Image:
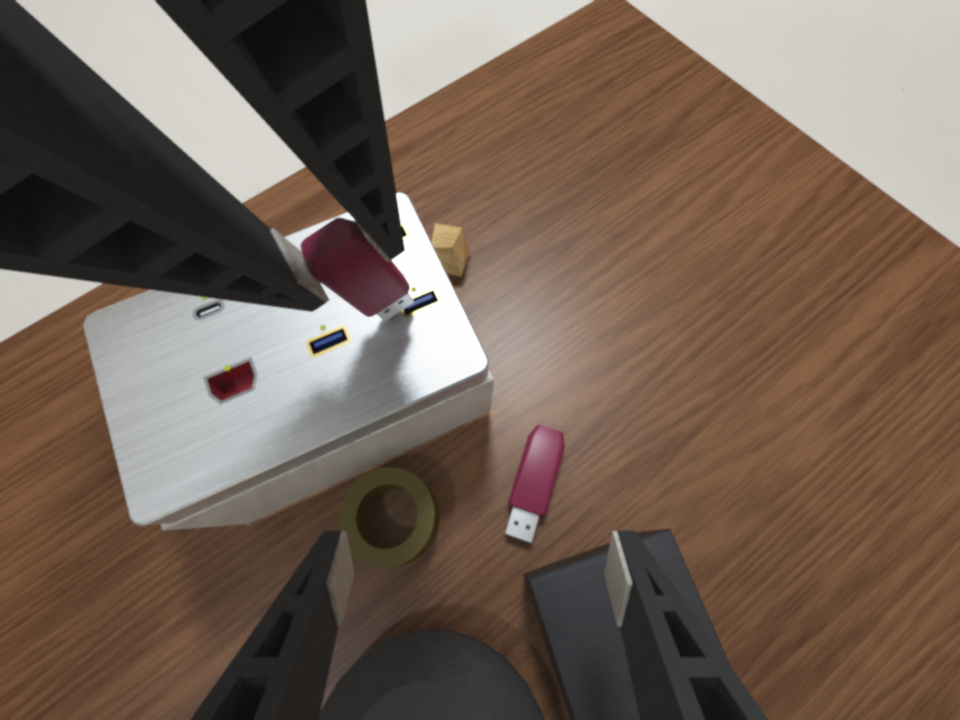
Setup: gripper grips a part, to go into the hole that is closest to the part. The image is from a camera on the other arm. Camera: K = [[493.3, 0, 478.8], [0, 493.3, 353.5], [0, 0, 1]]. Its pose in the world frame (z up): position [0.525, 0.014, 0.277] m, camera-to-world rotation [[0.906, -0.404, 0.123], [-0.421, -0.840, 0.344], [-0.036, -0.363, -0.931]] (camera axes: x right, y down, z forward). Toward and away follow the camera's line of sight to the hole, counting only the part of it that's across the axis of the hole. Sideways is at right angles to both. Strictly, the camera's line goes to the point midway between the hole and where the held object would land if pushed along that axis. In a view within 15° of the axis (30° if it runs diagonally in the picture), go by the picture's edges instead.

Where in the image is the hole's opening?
[419, 302]
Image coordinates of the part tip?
[396, 306]
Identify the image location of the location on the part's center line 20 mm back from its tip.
[373, 285]
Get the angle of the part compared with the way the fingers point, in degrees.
0
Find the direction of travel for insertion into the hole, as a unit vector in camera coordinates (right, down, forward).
[0.00, 0.29, 0.96]
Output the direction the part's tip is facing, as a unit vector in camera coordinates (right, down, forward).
[0.17, 0.23, 0.96]
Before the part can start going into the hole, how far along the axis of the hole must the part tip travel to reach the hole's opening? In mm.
4.5 mm
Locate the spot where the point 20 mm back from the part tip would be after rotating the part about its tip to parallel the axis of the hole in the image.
[385, 280]
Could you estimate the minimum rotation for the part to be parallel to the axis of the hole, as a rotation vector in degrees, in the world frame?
[1, 10, 1]
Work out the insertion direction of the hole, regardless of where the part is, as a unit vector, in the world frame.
[0.00, 0.08, -1.00]
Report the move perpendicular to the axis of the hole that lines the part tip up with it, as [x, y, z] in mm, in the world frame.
[7.9, 0.1, 0.0]
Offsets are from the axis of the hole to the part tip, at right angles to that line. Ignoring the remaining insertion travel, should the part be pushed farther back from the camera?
Yes.
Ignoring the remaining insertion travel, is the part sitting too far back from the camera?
No.
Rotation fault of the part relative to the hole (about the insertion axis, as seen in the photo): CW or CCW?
CCW
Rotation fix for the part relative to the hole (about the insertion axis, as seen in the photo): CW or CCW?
CW
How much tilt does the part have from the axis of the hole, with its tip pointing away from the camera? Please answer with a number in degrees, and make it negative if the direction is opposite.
0
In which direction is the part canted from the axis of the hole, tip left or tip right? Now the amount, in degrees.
11° right
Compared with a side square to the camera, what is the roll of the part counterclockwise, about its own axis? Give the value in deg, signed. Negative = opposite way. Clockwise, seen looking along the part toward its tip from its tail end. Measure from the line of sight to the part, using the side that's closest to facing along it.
-14
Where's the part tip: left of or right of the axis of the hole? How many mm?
7.9 mm left
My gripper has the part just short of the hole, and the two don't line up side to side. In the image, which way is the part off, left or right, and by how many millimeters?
Left, 7.9 mm
